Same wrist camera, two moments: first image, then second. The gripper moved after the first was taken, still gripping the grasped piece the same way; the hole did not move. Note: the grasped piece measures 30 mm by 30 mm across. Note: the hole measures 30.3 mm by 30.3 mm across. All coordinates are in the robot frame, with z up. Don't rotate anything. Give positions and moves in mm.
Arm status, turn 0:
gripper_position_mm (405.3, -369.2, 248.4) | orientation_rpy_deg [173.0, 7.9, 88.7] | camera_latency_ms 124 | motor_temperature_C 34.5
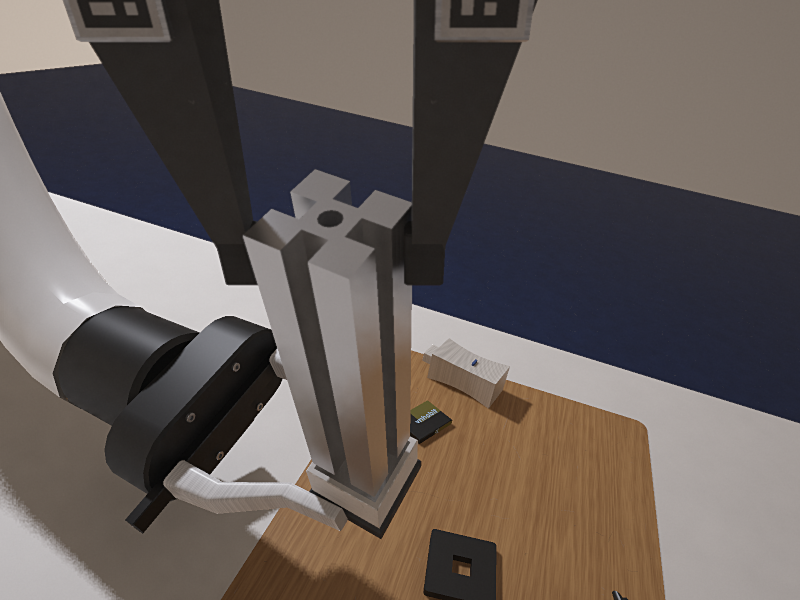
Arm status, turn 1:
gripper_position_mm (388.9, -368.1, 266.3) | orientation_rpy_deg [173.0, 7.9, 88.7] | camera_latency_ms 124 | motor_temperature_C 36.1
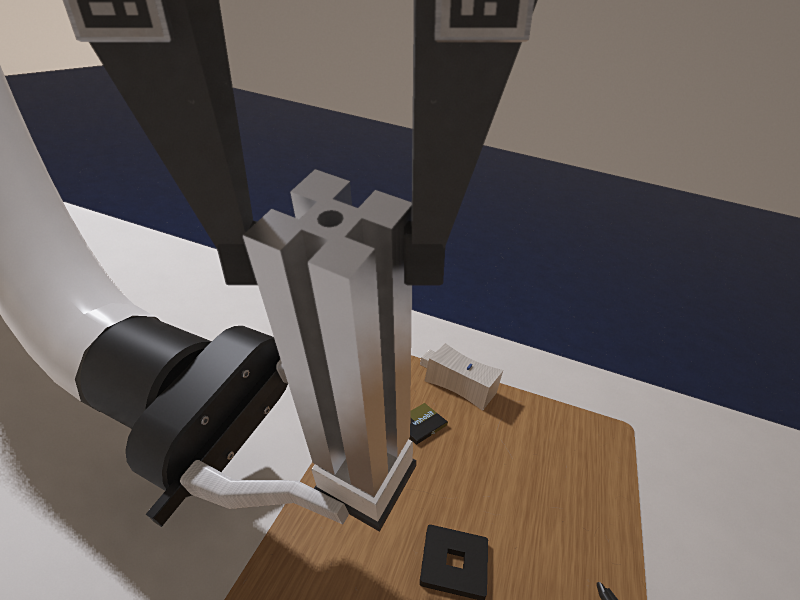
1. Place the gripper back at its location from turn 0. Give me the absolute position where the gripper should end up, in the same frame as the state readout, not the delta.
(405.3, -369.2, 248.4)

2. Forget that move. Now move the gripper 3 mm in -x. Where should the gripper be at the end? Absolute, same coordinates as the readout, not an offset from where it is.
(385.9, -368.1, 266.3)
